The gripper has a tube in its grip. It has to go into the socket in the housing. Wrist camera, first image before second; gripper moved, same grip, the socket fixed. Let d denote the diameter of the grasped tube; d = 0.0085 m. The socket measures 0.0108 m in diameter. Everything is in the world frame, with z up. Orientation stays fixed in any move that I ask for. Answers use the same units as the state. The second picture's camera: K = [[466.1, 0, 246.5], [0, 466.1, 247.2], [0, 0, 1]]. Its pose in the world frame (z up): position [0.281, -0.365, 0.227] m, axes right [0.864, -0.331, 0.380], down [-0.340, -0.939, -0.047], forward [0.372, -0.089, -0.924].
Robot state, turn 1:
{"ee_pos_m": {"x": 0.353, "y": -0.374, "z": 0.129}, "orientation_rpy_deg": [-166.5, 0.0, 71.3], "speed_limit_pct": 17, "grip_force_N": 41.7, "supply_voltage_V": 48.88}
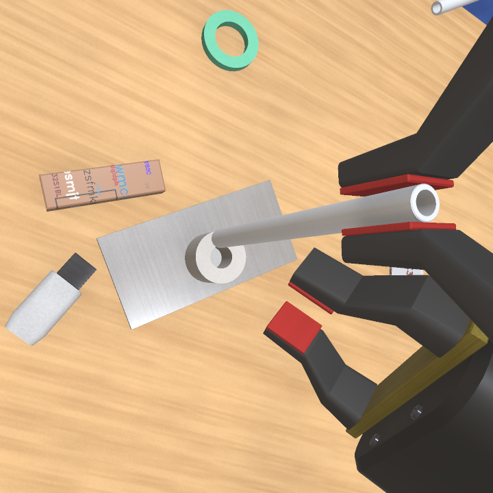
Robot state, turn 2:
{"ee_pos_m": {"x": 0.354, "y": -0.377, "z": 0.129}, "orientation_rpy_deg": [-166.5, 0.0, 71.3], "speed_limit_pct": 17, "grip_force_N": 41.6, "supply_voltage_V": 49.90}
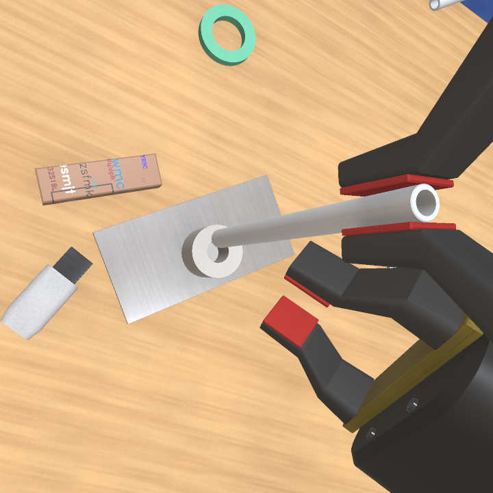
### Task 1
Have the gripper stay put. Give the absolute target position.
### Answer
{"x": 0.354, "y": -0.377, "z": 0.129}
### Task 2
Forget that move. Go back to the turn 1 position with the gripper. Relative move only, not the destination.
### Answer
{"x": -0.001, "y": 0.003, "z": 0.000}
